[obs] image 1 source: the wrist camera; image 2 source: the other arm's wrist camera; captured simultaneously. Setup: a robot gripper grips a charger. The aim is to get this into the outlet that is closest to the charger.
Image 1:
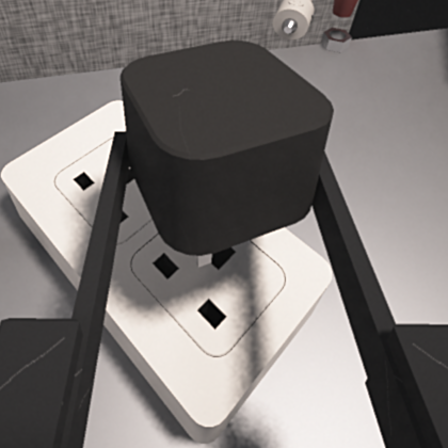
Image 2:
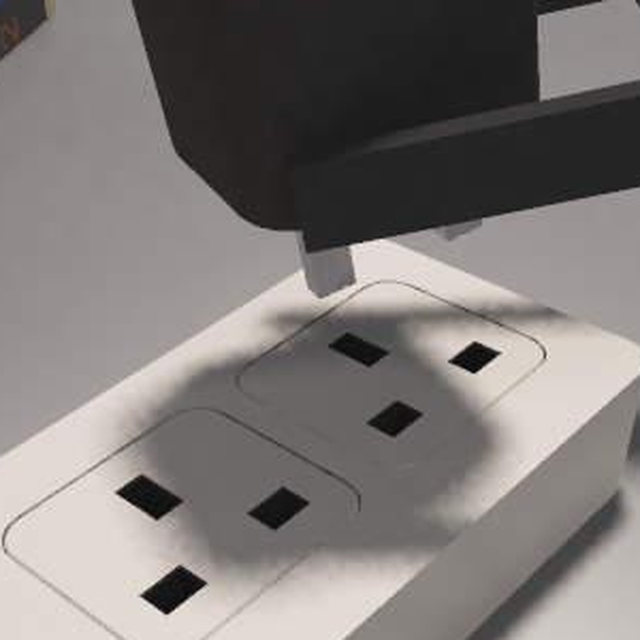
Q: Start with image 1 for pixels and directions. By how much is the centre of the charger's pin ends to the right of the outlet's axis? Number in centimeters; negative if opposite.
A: 0.02
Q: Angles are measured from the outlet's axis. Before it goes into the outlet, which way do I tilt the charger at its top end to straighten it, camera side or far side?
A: Camera side
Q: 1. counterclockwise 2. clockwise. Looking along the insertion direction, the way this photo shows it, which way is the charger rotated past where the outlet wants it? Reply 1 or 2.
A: 2
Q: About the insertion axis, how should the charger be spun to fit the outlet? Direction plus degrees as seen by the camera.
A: CCW 22°
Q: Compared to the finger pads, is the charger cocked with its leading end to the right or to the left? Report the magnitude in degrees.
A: 0 degrees
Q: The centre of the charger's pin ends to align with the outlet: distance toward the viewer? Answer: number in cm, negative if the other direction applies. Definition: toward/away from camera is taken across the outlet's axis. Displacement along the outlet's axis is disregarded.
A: 0.48
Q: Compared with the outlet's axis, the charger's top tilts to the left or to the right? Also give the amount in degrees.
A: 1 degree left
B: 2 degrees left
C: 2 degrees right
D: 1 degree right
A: B
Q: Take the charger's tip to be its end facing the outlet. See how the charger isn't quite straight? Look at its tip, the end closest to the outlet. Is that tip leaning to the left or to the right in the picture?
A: Right
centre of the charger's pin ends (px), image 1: (213, 219)
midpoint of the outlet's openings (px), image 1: (207, 269)
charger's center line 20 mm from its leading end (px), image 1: (215, 173)
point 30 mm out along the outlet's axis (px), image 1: (211, 224)
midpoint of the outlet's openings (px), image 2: (391, 365)
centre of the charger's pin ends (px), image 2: (366, 233)
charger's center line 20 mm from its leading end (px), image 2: (346, 112)
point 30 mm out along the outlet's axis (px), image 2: (397, 205)
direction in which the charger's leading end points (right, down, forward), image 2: [0.20, 0.68, 0.71]
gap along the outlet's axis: 2.51 cm
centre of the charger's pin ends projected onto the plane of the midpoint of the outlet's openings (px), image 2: (363, 364)
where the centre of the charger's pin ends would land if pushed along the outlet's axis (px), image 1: (209, 256)
